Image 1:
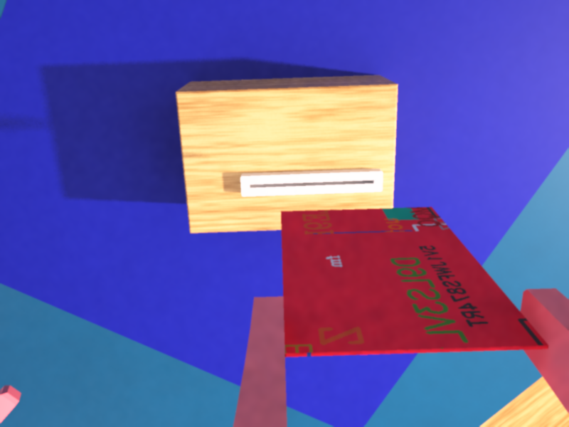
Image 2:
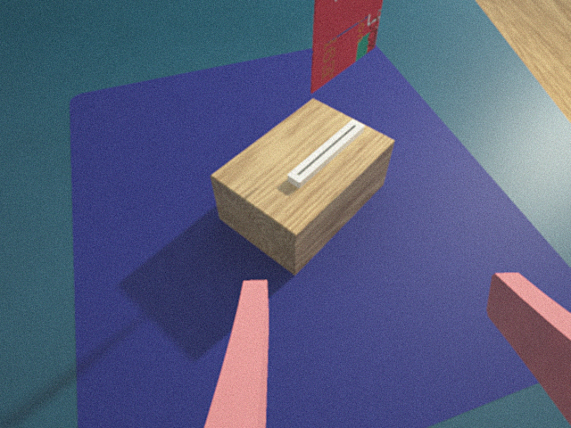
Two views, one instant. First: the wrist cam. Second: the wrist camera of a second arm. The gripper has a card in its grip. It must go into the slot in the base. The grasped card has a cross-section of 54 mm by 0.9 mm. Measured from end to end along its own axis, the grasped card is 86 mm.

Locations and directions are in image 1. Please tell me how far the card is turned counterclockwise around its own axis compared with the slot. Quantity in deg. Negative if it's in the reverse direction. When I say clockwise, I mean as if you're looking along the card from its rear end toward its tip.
-0.5
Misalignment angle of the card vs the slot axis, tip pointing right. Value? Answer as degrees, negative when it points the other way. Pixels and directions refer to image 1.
0.0
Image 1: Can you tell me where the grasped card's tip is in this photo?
[356, 210]
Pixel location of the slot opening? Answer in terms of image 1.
[311, 184]
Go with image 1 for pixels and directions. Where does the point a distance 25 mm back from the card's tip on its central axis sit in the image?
[367, 236]
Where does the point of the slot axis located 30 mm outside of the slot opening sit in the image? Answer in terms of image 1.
[316, 206]
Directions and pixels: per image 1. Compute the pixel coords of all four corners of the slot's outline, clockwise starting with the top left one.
[250, 184], [373, 179], [373, 183], [250, 188]
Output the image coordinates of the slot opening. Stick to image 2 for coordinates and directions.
[328, 148]
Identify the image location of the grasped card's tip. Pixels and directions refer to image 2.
[344, 69]
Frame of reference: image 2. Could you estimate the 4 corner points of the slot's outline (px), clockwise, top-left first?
[297, 173], [353, 125], [356, 126], [299, 175]
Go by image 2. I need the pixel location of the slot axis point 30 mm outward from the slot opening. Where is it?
[332, 107]
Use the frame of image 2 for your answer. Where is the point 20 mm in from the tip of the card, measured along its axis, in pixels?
[348, 32]
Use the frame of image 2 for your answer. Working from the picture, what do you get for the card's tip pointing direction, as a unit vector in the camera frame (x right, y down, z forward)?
[0.01, 0.61, 0.79]
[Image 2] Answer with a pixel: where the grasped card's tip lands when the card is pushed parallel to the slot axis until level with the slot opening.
[336, 135]
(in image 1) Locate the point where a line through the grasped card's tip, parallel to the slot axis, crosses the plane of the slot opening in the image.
[341, 175]
